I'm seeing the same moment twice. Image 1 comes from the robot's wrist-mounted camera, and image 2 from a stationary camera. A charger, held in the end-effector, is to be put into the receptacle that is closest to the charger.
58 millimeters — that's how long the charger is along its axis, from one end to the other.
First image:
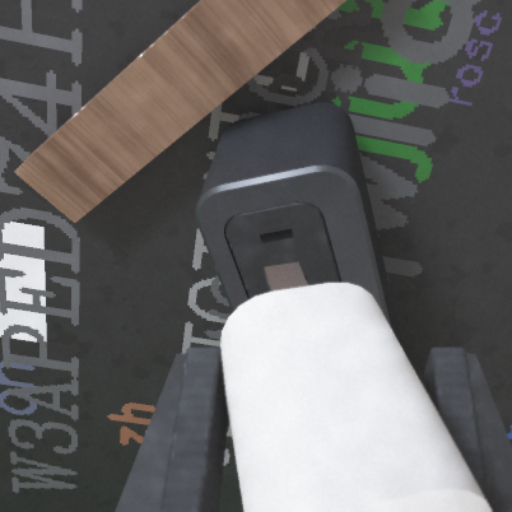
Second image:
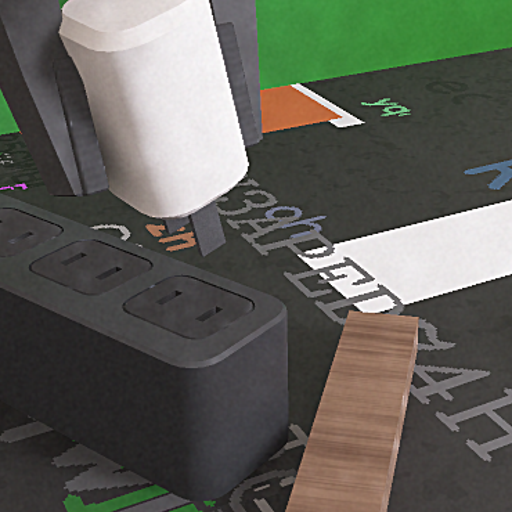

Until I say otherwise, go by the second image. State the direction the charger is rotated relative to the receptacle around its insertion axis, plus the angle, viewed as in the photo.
clockwise, 13°
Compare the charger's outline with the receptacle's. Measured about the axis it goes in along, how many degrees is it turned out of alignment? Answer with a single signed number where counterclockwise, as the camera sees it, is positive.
-13 degrees
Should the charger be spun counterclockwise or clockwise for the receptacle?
Counterclockwise
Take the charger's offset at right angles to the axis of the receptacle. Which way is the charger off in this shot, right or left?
It's off to the right.
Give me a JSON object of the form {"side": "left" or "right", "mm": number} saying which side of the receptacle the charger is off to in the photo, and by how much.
{"side": "right", "mm": 2.5}
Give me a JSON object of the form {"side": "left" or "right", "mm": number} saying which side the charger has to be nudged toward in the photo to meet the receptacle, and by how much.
{"side": "left", "mm": 2.5}
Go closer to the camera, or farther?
Farther.
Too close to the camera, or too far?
Too close.
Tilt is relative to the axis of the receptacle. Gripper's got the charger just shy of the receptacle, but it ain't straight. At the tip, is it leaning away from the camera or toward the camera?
Away
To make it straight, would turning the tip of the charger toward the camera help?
Yes
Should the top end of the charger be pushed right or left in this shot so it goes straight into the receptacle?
Right.
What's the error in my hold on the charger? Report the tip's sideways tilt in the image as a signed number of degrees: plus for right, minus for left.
11°
